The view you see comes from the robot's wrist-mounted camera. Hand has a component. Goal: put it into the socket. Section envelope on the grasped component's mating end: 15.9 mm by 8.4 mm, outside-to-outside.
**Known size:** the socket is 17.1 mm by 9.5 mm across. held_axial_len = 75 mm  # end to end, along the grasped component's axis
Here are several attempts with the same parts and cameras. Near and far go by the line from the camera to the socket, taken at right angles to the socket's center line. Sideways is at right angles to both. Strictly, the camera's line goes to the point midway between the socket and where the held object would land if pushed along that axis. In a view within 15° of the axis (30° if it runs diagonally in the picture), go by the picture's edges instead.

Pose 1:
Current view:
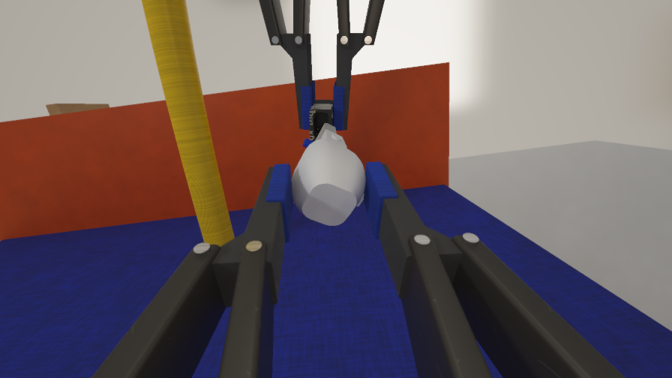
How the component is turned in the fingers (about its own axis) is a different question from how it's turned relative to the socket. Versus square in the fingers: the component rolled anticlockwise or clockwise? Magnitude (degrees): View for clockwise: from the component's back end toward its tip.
Clockwise, 27°
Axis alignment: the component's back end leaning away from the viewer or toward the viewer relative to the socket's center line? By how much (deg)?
Away, 6°
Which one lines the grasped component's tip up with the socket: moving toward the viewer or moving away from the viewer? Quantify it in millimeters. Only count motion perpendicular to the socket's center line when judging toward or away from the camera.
Toward, 1.7 mm
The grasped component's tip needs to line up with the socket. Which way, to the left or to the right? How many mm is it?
Left, 4.6 mm
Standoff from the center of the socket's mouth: 8.5 mm

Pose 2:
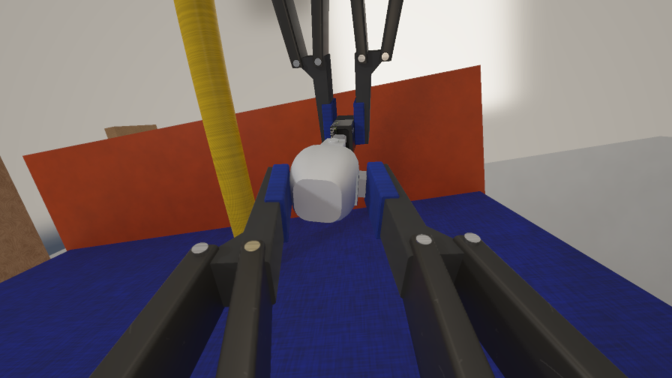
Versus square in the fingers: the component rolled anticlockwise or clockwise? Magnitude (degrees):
0°
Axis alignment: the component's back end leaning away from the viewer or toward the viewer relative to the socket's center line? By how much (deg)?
Away, 2°
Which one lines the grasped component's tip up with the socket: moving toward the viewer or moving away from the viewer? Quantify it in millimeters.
Away, 0.1 mm
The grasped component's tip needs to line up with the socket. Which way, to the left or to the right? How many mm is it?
Right, 0.2 mm
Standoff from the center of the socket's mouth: 9.3 mm

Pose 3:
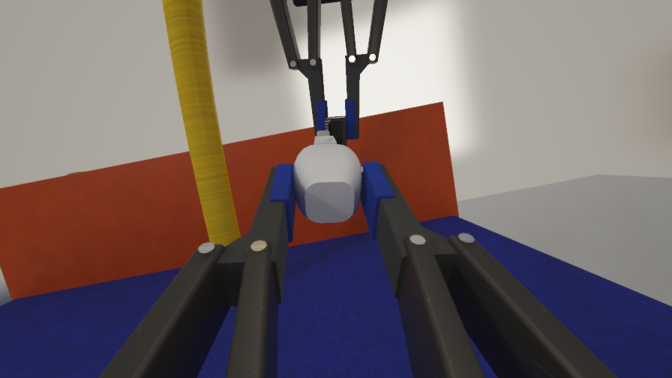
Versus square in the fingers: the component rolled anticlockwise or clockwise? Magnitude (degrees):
0°
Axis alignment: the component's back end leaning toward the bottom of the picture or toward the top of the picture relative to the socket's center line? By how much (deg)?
Down, 14°
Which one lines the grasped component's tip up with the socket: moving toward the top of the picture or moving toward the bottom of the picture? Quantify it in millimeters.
Up, 2.7 mm
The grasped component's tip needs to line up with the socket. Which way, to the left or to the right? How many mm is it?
Right, 7.2 mm
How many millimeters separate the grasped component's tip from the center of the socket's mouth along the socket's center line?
Can't tell exactly when looking along the axis: about 19 to 42 mm. A side view would settle it.

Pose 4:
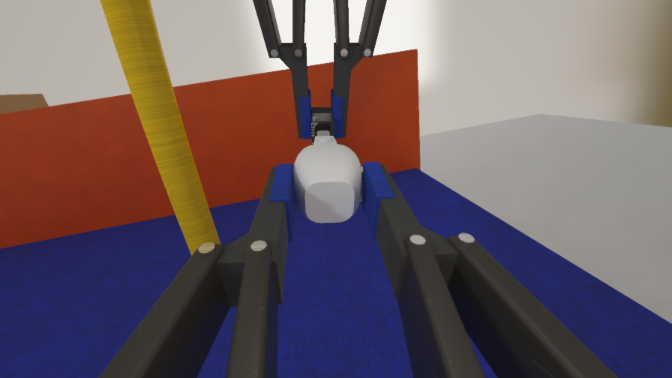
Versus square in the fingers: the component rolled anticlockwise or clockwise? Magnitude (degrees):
0°
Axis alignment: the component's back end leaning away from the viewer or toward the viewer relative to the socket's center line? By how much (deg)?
0°
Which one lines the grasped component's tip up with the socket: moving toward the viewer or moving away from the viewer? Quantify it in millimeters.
0.0 mm
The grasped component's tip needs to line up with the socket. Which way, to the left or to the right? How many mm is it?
0.0 mm
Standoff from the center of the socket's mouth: 8.0 mm

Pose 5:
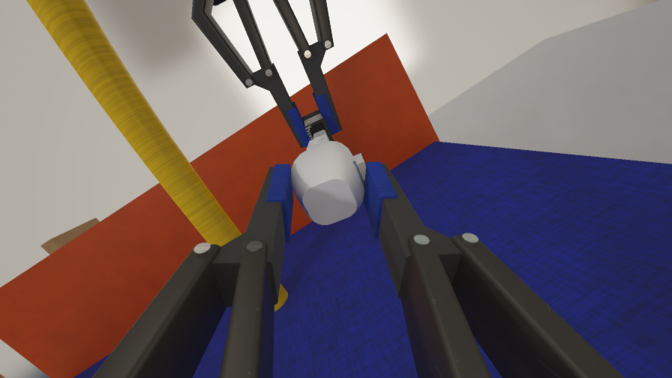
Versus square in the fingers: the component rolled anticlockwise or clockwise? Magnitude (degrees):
Anticlockwise, 23°
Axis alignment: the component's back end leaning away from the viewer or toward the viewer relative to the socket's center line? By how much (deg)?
Away, 4°
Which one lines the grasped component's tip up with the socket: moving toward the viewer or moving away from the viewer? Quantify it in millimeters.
Away, 0.3 mm
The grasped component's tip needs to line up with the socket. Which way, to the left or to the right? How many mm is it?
Left, 0.4 mm
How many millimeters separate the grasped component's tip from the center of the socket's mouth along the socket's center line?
Can't tell exactly from this far: about 8 to 30 mm. A closer look would help.

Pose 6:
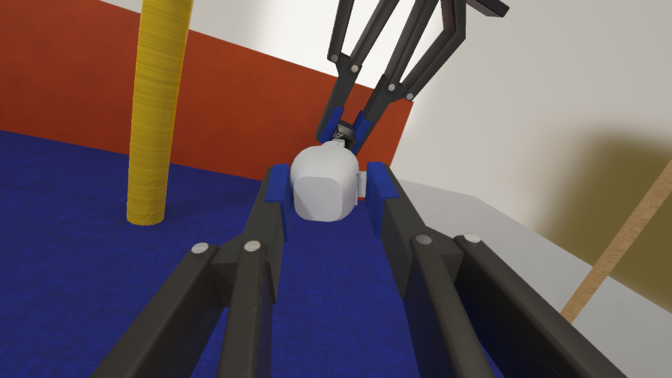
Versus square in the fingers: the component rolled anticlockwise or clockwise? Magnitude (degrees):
Clockwise, 1°
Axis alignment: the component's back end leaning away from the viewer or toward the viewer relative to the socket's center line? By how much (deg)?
Toward, 7°
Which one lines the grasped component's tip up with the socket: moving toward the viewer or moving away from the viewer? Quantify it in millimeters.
Away, 5.4 mm
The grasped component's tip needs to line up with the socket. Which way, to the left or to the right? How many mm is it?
Right, 2.1 mm
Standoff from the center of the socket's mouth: 14.0 mm

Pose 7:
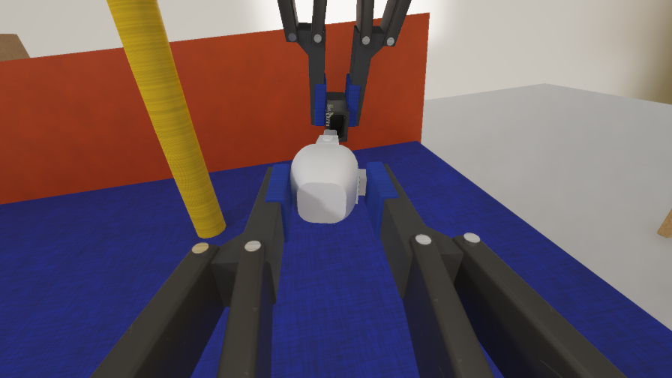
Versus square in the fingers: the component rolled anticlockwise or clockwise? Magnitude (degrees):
0°
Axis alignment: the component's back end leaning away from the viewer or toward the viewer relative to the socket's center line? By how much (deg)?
Toward, 8°
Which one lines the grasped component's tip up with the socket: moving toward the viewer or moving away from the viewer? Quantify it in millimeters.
Toward, 4.3 mm
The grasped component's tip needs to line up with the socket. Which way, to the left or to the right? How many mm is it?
Right, 5.8 mm
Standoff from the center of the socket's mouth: 9.0 mm

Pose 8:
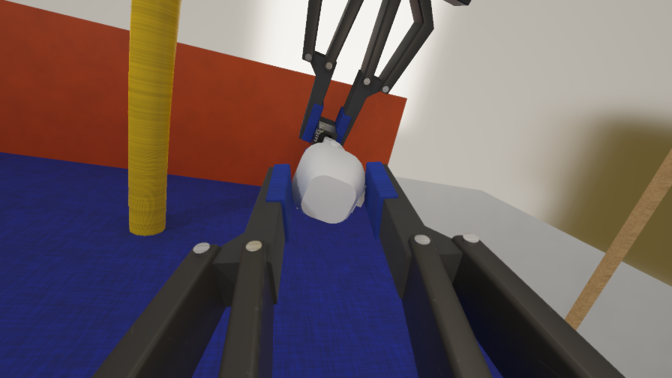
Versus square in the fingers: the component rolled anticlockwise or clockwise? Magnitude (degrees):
Clockwise, 24°
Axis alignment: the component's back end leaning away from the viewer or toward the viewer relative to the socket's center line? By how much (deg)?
Toward, 3°
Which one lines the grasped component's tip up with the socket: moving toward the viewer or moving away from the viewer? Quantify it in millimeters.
Away, 4.9 mm
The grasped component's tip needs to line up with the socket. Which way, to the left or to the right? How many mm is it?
Left, 2.1 mm
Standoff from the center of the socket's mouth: 20.3 mm
